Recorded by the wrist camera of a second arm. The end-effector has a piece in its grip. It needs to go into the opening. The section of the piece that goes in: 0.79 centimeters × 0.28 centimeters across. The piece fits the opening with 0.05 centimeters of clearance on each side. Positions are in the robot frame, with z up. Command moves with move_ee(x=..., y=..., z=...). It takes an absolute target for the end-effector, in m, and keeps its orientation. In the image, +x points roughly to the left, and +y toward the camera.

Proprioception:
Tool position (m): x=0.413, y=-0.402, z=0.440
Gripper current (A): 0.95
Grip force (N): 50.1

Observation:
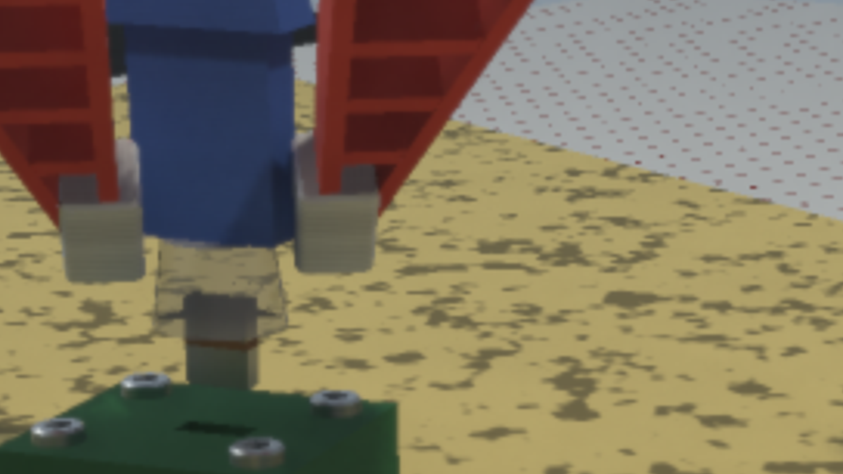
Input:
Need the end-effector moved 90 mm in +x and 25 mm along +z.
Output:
move_ee(x=0.503, y=-0.402, z=0.465)
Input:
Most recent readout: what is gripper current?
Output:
0.95 A
